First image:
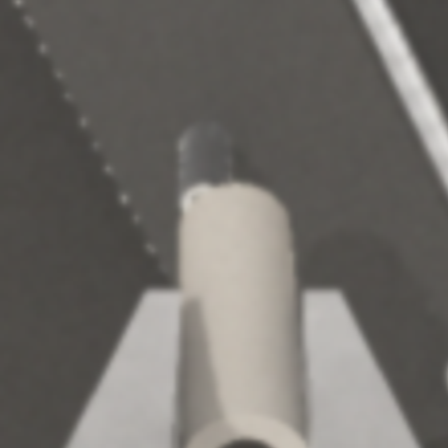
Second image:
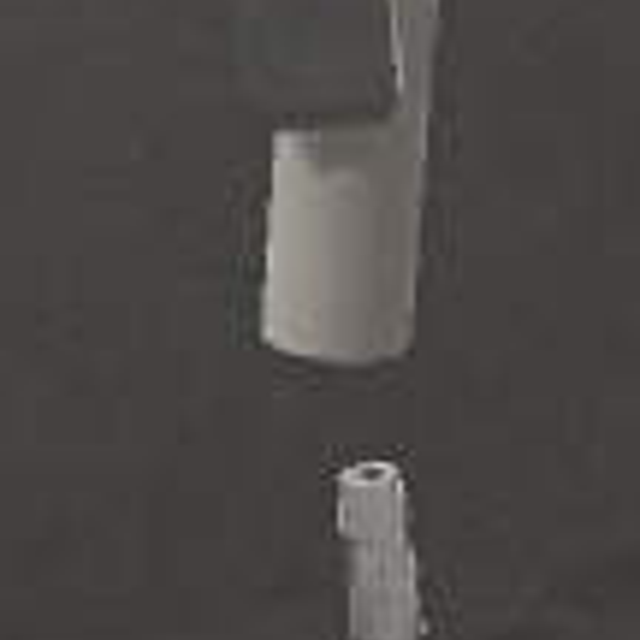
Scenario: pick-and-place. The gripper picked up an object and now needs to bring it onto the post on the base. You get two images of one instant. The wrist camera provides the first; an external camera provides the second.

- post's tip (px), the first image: (203, 205)
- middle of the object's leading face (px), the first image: (234, 228)
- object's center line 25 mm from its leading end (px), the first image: (243, 418)
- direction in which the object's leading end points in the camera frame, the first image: [-0.05, -0.43, 0.90]
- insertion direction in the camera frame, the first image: [-0.02, -0.25, 0.97]
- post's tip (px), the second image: (369, 474)
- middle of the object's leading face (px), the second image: (336, 341)
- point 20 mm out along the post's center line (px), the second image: (329, 179)
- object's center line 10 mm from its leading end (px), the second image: (347, 193)
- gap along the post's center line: 8 mm
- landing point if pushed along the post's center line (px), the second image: (351, 460)
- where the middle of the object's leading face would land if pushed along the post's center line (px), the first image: (235, 191)
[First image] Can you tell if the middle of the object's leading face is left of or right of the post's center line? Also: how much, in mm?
right, 3 mm
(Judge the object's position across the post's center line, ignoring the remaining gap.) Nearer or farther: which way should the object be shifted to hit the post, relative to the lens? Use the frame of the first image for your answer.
Farther
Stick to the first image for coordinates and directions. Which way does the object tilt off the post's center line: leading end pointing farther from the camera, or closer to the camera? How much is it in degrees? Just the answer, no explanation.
closer, 11°
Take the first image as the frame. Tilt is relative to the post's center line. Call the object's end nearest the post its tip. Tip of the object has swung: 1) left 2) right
1
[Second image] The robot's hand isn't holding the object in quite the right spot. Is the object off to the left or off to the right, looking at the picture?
It's off to the left.
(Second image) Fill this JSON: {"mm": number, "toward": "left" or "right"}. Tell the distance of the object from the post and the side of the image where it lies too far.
{"mm": 1, "toward": "left"}
